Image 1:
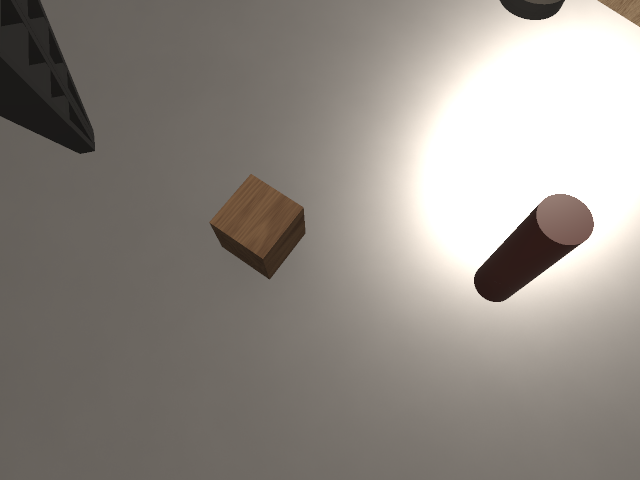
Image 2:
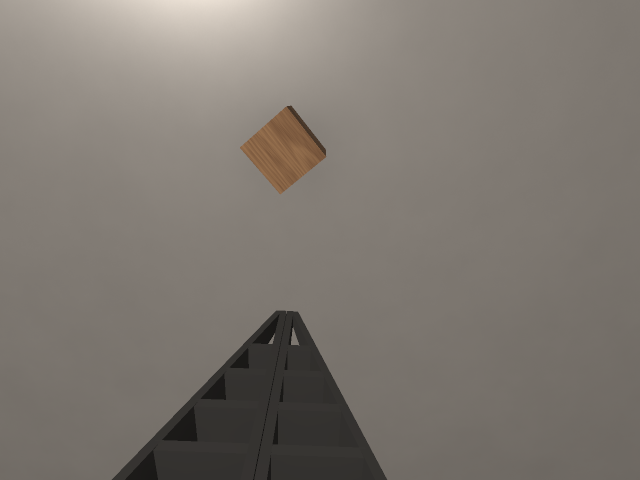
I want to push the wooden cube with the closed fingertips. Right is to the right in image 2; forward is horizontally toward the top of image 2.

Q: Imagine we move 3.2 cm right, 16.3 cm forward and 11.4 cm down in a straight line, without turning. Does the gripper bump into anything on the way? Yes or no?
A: Yes
